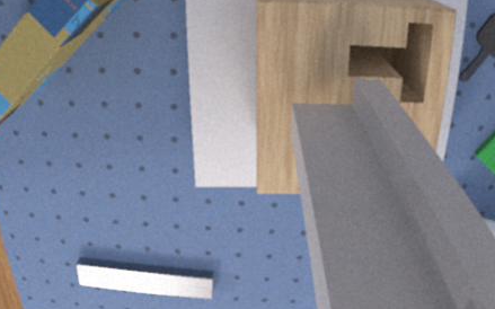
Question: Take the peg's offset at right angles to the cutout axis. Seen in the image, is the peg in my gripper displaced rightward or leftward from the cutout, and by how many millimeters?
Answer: Leftward, 20 mm
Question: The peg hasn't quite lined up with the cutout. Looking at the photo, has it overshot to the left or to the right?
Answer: It has overshot to the left.
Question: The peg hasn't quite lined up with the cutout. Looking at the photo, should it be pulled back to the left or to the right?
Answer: It should be pulled back to the right.
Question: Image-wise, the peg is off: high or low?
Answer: Low
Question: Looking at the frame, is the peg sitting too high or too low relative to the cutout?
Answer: Too low
